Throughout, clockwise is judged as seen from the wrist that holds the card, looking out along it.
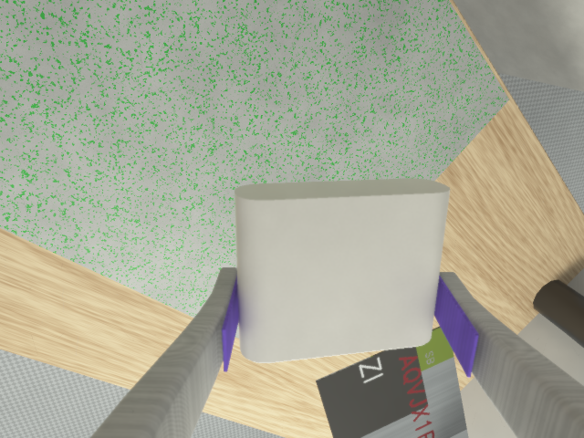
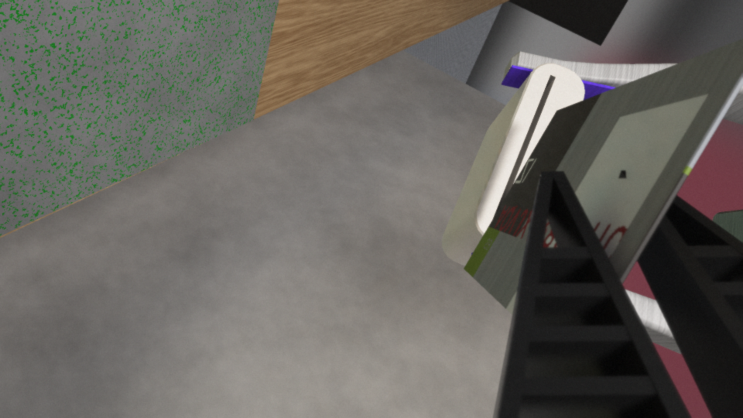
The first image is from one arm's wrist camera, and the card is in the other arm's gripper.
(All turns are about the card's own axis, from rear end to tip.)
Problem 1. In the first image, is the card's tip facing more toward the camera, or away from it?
Toward
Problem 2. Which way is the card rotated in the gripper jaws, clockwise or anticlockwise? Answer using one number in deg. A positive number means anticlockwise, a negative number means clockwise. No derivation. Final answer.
-30
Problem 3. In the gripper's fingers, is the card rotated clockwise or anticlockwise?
Clockwise
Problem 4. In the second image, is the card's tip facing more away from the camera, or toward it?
Away
